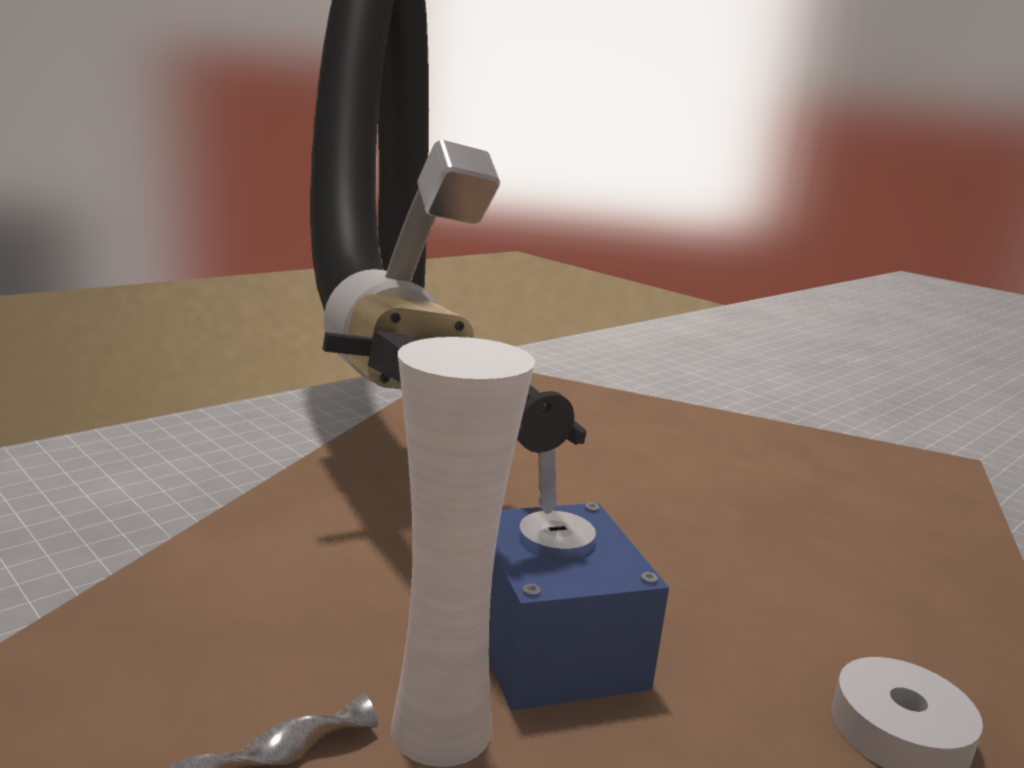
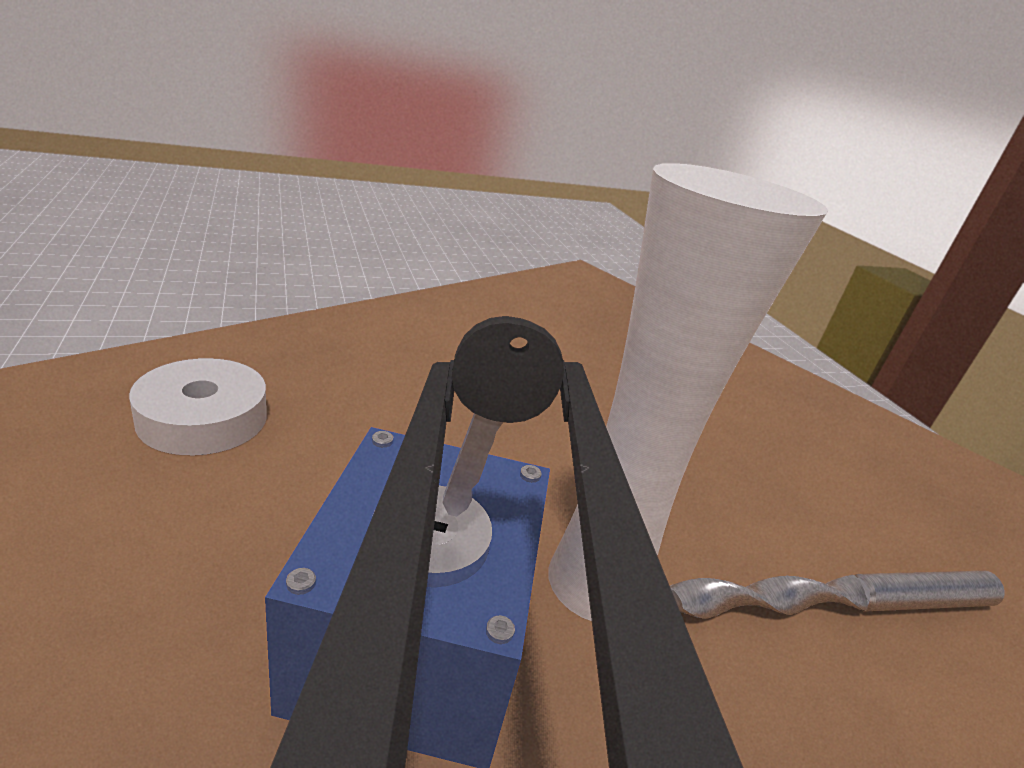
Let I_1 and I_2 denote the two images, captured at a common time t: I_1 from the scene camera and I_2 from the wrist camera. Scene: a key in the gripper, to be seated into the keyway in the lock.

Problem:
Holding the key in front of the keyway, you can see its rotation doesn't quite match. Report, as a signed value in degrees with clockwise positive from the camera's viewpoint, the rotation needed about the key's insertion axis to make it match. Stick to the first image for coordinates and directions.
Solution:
+9 degrees
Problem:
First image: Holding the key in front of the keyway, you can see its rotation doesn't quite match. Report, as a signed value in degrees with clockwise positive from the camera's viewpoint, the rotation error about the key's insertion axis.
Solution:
-9 degrees
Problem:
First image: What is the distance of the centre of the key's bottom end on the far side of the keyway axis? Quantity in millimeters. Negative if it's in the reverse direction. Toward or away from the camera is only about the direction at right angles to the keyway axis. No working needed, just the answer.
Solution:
-0.6
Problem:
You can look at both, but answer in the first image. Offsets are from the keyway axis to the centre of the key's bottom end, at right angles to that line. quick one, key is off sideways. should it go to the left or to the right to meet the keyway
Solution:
to the right
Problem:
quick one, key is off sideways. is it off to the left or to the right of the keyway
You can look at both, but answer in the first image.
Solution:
to the left
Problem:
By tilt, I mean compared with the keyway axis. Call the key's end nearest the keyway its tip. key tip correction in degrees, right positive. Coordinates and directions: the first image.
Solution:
-6
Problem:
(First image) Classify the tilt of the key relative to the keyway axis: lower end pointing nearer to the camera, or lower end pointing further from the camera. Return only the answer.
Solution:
further
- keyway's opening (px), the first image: [557, 528]
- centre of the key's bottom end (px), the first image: [547, 511]
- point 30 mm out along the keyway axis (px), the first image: [565, 458]
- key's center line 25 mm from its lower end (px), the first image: [545, 456]
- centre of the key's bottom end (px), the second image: [452, 511]
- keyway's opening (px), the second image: [432, 525]
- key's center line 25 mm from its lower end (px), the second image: [486, 426]
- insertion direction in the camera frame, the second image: [-0.17, 0.84, 0.51]
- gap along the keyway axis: 7.0 mm
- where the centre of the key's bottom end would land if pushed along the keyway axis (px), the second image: [449, 533]
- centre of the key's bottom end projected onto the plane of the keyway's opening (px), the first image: [545, 527]
